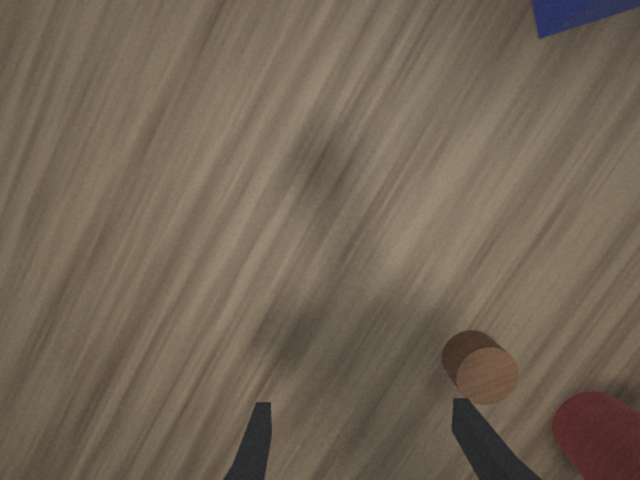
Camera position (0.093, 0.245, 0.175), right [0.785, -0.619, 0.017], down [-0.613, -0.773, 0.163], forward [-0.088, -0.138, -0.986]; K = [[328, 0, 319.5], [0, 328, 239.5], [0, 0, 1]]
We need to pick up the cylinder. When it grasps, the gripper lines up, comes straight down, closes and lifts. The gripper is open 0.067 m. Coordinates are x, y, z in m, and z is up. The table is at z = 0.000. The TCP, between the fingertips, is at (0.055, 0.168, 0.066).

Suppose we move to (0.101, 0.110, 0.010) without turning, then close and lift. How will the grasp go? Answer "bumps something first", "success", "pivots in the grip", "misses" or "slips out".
success
